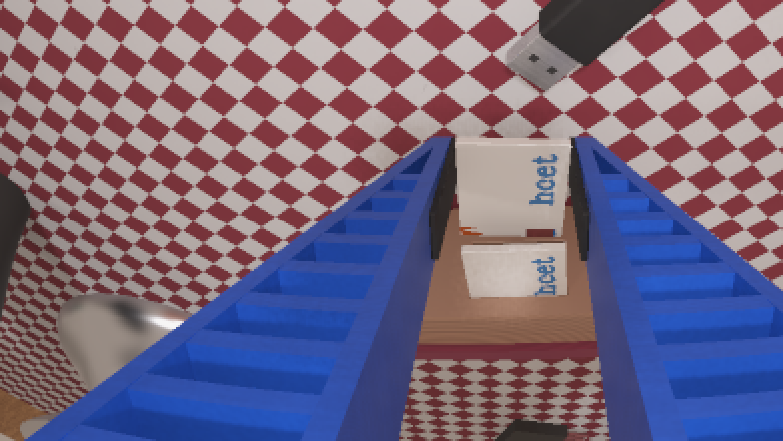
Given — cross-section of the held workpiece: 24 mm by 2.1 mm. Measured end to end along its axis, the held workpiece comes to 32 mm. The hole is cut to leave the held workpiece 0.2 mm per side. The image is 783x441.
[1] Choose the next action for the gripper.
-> Tilt the held workpiece's tail end 4.8 deg to the left, pivoting on its leading end. Move the held workpiece 0.0016 m to the right and 0.0076 m further from the camera. Then slide it straight in.

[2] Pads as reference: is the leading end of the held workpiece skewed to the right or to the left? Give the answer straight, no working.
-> left
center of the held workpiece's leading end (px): (511, 233)
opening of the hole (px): (519, 245)
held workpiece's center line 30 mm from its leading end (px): (513, 147)
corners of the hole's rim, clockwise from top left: (473, 243), (565, 240), (565, 247), (472, 250)
